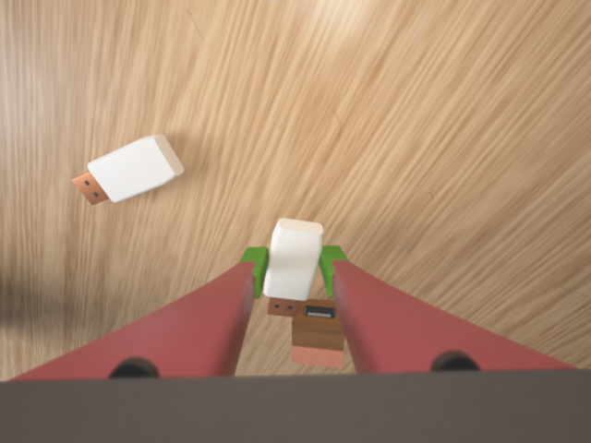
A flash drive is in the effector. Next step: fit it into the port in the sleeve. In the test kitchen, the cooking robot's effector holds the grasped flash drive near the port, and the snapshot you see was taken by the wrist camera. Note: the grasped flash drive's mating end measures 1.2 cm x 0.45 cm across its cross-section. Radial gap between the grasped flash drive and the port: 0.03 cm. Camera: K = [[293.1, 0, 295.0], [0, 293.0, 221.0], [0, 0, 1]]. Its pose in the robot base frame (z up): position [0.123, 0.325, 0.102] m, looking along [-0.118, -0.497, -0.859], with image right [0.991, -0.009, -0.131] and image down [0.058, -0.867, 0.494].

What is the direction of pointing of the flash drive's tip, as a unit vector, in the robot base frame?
[-0.19, -0.98, 0.00]
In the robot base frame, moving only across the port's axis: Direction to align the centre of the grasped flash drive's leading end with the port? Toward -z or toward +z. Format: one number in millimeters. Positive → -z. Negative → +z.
3.4
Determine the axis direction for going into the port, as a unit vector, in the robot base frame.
[0.00, -1.00, 0.00]
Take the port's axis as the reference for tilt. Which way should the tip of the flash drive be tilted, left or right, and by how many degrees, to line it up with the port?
Right, 11 degrees
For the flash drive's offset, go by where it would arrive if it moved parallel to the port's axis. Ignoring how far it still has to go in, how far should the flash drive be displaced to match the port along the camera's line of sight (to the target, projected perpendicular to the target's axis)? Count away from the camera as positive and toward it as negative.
+1.5 mm
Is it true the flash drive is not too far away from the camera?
Yes
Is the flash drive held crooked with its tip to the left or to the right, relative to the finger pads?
left
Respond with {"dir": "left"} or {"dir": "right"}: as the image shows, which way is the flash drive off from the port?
{"dir": "left"}
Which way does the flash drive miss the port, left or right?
left
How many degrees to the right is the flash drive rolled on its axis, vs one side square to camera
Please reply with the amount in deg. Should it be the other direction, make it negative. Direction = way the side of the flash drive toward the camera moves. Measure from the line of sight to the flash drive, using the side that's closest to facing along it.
8
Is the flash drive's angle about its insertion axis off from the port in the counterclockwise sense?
Yes.
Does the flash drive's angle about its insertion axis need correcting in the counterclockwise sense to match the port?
No.
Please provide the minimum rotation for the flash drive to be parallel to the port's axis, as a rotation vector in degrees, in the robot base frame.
[0, 0, 11]
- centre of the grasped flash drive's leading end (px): (281, 312)
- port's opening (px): (319, 311)
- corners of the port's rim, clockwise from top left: (305, 305), (334, 308), (334, 317), (304, 315)
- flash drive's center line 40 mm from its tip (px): (299, 233)
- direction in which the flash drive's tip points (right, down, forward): [-0.18, 0.84, 0.51]
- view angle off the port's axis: 43°
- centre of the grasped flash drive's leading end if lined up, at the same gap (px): (319, 309)
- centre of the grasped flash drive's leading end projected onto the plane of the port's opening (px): (281, 314)
